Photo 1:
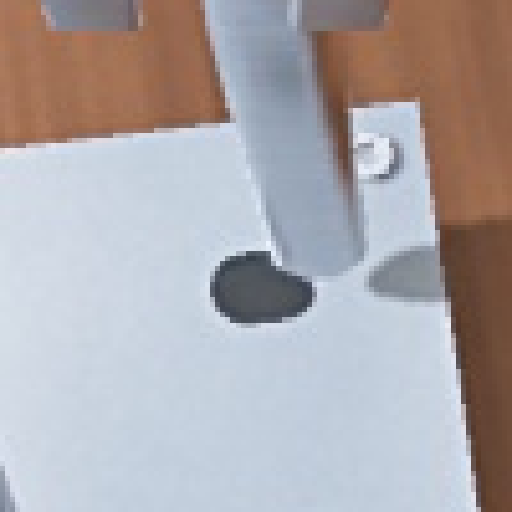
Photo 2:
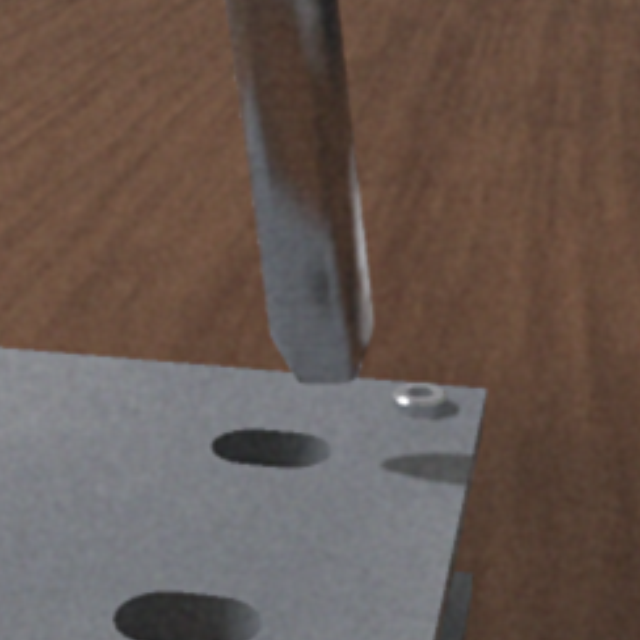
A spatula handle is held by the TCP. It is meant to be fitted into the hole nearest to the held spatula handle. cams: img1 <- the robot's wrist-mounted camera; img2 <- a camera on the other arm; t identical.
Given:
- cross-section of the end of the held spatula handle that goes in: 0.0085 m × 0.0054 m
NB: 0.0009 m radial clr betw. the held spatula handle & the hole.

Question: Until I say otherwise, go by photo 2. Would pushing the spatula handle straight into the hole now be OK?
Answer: No. Swing the spatula handle's upper end 8° right, pivoting on its lower end. Turn it 7° counterclockwise, as seen from its upper end. Shift the spatula handle 4.5 mm left and 2.1 mm farther from the camera. Then push it straight in.
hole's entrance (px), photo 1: (264, 286)
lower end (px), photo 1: (322, 261)
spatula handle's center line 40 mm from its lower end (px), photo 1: (273, 25)
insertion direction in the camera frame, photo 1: [0.04, 0.18, 0.98]
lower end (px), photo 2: (327, 376)
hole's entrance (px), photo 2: (271, 448)
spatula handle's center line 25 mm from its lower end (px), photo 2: (289, 64)
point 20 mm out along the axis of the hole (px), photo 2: (273, 217)
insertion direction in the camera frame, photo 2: [0.00, 0.91, 0.42]
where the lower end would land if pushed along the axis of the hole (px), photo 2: (325, 460)
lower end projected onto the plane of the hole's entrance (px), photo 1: (317, 293)
